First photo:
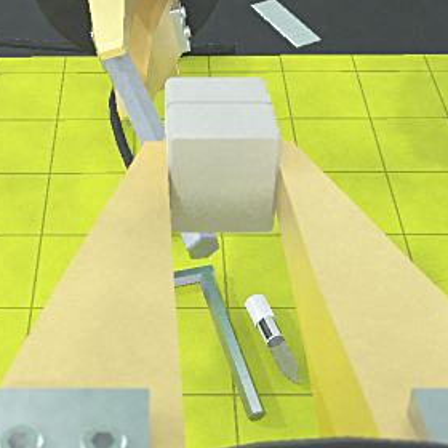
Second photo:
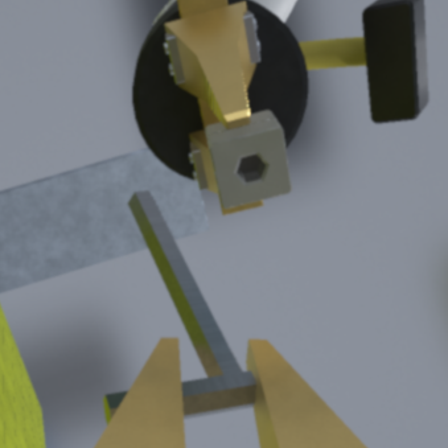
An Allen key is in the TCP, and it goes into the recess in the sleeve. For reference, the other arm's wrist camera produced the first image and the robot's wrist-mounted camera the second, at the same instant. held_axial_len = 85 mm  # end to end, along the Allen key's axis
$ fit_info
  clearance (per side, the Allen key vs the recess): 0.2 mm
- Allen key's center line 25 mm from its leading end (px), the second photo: (164,248)
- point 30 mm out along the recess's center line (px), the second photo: (264,201)
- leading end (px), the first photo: (204,249)
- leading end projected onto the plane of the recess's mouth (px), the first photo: (205,256)
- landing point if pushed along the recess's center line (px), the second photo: (141,198)
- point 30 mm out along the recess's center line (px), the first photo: (204,64)
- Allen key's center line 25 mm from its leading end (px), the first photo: (171,176)
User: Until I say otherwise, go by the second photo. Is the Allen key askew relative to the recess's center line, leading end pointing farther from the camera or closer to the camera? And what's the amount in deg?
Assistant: 16° closer
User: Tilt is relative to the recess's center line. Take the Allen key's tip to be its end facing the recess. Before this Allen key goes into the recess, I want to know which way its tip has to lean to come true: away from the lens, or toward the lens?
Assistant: Away from the lens
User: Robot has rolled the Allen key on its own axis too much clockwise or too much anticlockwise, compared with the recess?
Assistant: clockwise
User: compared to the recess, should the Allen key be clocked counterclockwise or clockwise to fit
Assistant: counterclockwise
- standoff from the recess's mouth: 2.6 mm
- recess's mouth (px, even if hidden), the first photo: (213,124)
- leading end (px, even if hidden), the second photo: (140,201)
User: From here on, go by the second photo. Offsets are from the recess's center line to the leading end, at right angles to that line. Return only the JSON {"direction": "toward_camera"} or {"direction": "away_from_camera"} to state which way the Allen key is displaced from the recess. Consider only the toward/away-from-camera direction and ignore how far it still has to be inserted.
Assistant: {"direction": "away_from_camera"}
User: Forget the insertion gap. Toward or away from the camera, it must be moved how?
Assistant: Toward the camera
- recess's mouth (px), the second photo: (251,169)
